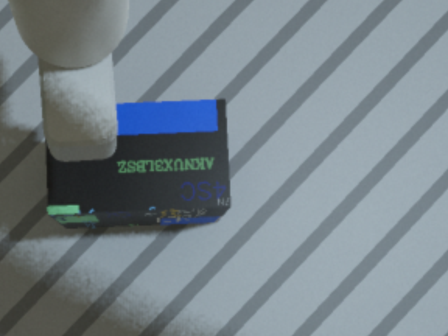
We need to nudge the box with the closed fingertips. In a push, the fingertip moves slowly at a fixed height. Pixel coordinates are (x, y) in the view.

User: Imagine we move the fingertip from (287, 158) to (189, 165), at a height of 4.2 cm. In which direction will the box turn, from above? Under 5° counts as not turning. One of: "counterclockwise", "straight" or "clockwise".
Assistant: straight

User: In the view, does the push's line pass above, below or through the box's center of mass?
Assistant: Through it

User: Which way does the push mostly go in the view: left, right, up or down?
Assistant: left
